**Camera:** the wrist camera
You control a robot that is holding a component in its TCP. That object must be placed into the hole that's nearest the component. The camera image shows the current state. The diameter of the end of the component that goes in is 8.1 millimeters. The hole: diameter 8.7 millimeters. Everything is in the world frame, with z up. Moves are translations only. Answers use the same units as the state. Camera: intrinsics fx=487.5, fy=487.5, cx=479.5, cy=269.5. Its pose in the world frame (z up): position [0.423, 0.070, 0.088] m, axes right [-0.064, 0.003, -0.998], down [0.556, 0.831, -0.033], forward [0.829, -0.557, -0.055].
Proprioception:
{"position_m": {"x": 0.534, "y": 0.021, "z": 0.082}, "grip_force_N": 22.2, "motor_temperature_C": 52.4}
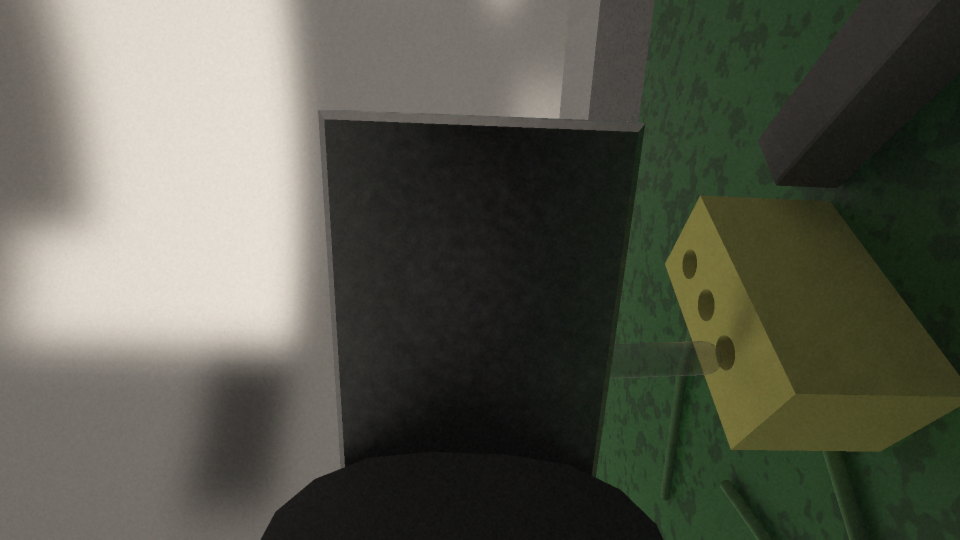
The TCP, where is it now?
{"x": 0.534, "y": 0.021, "z": 0.082}
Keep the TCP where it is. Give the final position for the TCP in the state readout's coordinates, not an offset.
{"x": 0.534, "y": 0.021, "z": 0.082}
